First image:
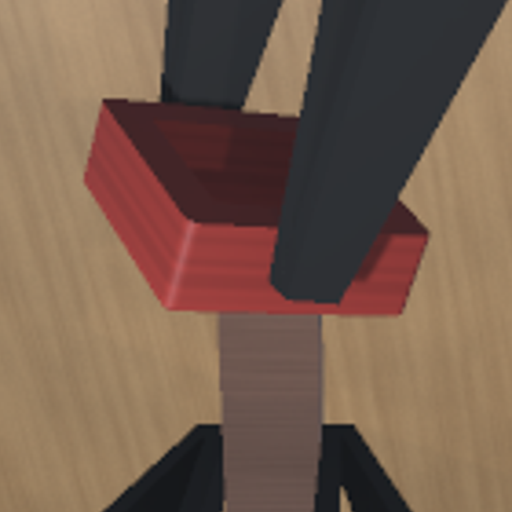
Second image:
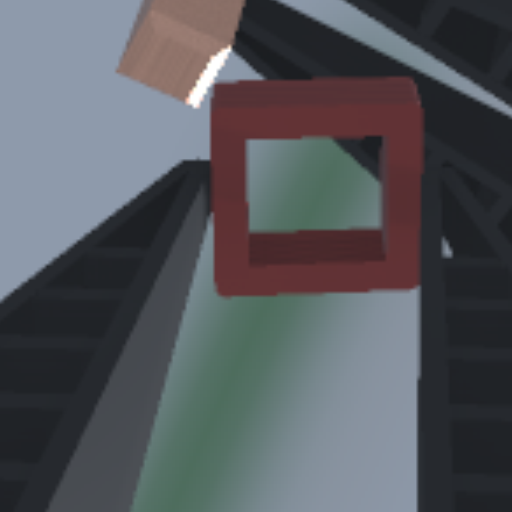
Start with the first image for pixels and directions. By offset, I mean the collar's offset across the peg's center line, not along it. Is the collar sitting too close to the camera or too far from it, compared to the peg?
Too close
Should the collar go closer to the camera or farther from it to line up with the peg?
Farther
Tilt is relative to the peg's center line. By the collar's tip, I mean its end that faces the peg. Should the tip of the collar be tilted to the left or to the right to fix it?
The tip should be tilted to the right.
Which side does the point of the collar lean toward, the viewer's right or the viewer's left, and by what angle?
The viewer's left, 16.7°
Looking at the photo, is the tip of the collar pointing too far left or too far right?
It's pointing too far left.
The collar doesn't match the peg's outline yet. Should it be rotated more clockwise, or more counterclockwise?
It should be rotated more clockwise.
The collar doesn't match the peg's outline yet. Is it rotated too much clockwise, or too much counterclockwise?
It's rotated too much counterclockwise.
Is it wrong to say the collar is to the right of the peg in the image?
Yes
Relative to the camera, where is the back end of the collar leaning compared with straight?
Toward the camera
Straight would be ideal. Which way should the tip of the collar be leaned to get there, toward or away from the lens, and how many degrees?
Toward the lens, 2.4°
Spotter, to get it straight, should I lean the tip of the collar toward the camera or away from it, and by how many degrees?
Toward the camera, 2.4°
